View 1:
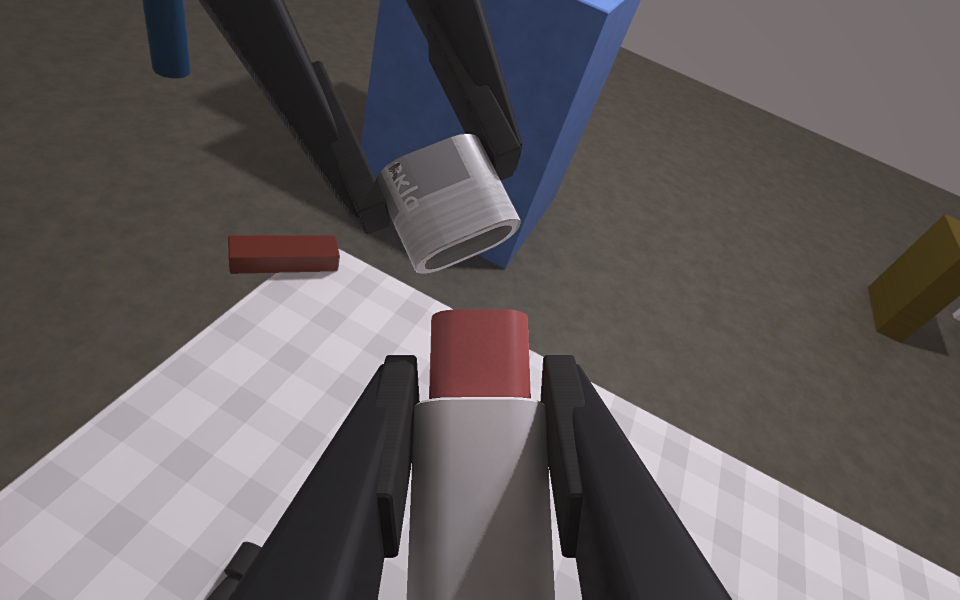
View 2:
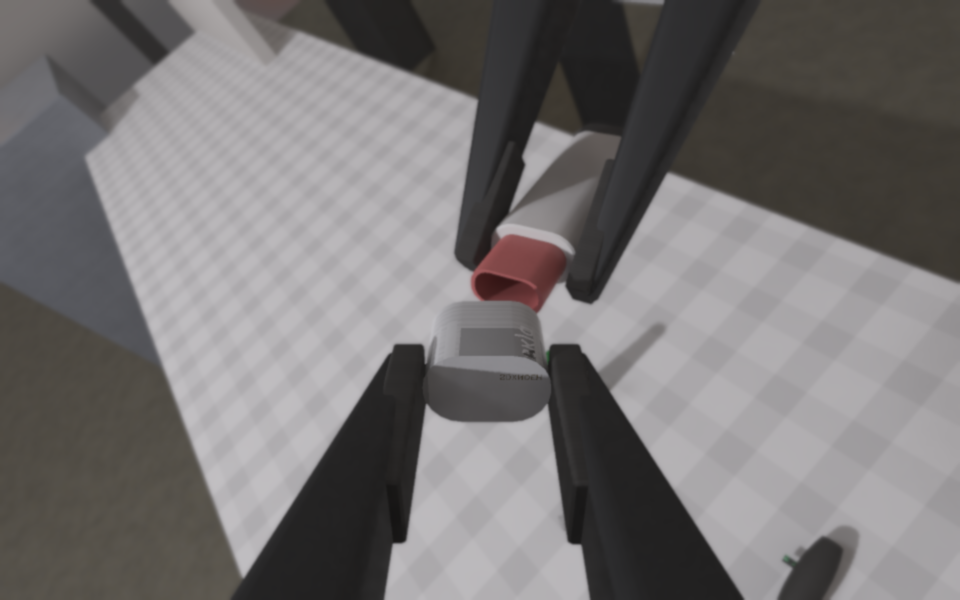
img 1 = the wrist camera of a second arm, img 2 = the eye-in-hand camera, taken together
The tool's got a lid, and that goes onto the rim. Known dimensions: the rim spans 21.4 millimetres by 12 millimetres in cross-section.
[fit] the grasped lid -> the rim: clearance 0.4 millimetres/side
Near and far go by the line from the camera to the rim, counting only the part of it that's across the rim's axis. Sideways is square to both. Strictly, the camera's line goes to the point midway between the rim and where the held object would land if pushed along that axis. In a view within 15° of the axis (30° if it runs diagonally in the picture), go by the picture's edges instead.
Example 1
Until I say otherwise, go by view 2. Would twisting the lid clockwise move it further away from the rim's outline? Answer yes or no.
No

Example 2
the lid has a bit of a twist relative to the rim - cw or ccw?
ccw

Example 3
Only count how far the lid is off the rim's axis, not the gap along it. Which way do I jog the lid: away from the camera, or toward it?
away

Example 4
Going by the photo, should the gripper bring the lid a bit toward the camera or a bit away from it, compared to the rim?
A bit away from the camera, 2.0 mm.

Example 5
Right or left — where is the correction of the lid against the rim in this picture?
Left

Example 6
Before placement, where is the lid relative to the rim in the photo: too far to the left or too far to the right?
It's too far to the right.

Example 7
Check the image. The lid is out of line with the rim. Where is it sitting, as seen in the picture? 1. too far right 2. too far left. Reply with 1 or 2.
1

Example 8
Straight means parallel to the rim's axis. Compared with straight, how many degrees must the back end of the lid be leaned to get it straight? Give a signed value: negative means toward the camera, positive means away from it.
+20°

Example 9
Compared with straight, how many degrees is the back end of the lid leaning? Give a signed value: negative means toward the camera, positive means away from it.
-20°

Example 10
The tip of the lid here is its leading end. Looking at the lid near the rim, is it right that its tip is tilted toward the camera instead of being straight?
No

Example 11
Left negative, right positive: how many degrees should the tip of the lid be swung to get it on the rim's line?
18°

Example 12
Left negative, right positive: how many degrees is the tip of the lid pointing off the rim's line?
-18°
